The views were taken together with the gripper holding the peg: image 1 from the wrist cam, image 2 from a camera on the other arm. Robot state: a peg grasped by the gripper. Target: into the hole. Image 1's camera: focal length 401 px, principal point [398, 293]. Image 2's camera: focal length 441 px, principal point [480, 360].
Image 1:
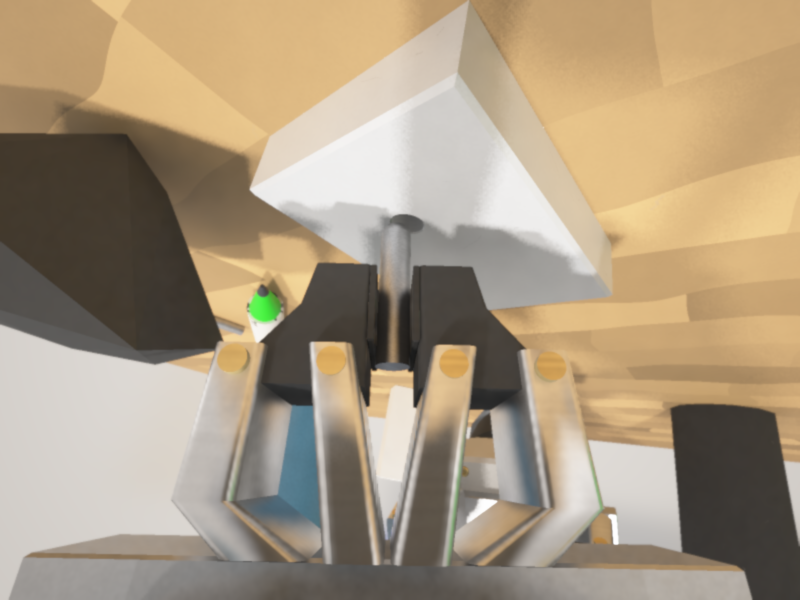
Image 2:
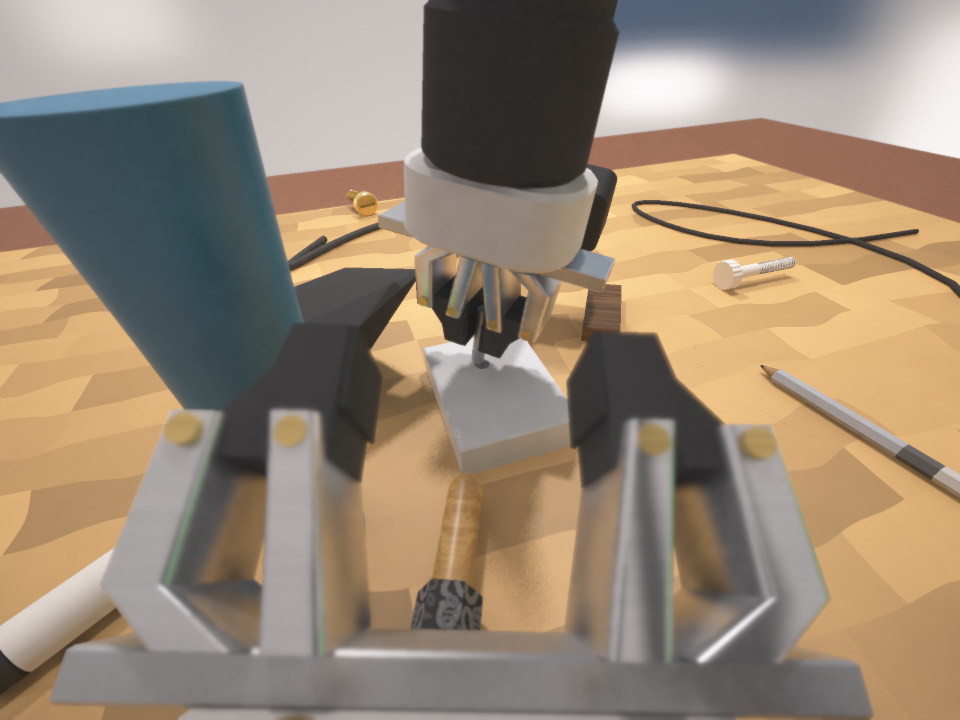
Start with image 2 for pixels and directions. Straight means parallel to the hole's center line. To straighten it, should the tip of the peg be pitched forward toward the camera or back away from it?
The tip should be pitched forward toward the camera.
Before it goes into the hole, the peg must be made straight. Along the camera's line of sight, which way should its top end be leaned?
Away from the camera
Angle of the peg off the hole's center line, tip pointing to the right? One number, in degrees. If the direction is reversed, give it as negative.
-8.7
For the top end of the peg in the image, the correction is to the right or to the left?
left
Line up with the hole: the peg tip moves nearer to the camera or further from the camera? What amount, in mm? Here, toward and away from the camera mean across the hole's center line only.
0.5 mm nearer
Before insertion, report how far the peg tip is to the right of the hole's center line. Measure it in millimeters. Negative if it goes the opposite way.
-2.4
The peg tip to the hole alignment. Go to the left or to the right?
right
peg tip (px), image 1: [396, 225]
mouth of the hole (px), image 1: [407, 224]
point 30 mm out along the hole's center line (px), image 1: [382, 355]
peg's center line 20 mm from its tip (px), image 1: [394, 308]
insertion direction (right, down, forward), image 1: [0.17, -0.91, 0.38]
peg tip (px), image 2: [477, 363]
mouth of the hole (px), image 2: [482, 363]
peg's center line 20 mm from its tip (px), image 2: [481, 330]
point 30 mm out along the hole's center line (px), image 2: [479, 312]
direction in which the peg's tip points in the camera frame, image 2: [-0.10, 0.77, 0.63]
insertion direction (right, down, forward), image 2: [0.05, 0.79, 0.61]
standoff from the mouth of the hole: 0.3 mm
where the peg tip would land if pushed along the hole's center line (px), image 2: [477, 363]
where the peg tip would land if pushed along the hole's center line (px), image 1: [396, 224]
